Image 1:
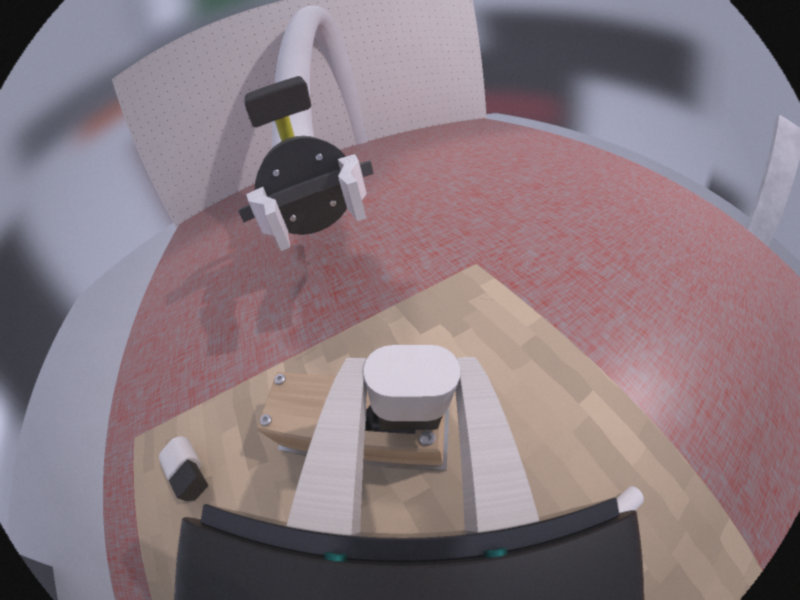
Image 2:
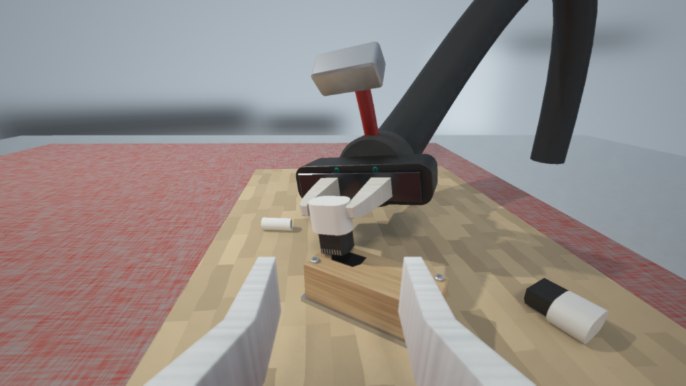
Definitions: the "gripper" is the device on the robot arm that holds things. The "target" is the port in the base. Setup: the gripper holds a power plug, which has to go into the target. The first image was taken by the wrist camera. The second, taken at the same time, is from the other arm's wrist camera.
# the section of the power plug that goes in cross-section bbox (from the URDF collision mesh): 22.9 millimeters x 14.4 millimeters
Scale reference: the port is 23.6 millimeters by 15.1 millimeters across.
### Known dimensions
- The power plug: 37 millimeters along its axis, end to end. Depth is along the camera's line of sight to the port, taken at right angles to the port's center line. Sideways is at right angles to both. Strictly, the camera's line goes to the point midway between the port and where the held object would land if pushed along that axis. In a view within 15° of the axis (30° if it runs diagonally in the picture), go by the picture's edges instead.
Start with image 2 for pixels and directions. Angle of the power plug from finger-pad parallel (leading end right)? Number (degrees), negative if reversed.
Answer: 0

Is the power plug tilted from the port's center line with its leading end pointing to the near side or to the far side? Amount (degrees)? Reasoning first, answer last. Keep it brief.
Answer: If it were straight, the power plug would be seen about 57° from end-on
It's seen about 62° from end-on
Its top leans 62 - 57 = 5° to the far side, so its leading end points to the near side
So: Near side, 5°

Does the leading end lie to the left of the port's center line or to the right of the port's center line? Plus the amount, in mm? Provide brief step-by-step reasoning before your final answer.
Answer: Leading end at (335, 249), port at (346, 257)
Gap along the axis ≈ 3.7 mm
Pushed straight in, it lands at (335, 254)
Its miss has a component of 11.1 px left
Scale that way ≈ 1.41 px/mm
Offset = 11.1 / 1.41 = 7.9 mm
So: Left, 7.9 mm

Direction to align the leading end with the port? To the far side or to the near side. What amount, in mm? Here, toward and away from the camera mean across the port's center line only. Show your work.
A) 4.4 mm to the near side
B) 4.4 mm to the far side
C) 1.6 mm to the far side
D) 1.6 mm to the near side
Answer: Image 2: leading end at (335, 249), port at (346, 257)
Image 1: leading end at (409, 414), port at (389, 416)
Let g be the gap along the axis, d the offset away from image 2's camera, and s the offset to the right in image 2
s ≈ -7.9 mm
In image 2 it looks 5.4 mm out along the axis: 0.83 g + 0.56 d + 0.01 s = 5.4
In image 1 it looks -2.9 mm out along the axis: 0.41 g - 0.91 d + 0.05 s = -2.9
Solving: g = 3.6 mm, d = 4.4 mm
So: A

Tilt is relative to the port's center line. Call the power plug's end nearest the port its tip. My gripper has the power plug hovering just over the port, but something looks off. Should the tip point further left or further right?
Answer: Further left.

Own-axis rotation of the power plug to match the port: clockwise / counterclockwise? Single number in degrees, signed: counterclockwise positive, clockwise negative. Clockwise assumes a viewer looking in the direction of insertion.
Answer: -6

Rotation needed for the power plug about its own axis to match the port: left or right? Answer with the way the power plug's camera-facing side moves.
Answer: Left
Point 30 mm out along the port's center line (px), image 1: (373, 384)
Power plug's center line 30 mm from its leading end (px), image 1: (411, 380)
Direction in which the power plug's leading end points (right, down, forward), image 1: [0.01, 0.69, 0.72]
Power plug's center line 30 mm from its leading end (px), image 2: (330, 210)
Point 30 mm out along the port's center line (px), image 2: (347, 219)
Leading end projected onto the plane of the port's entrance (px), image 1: (410, 417)
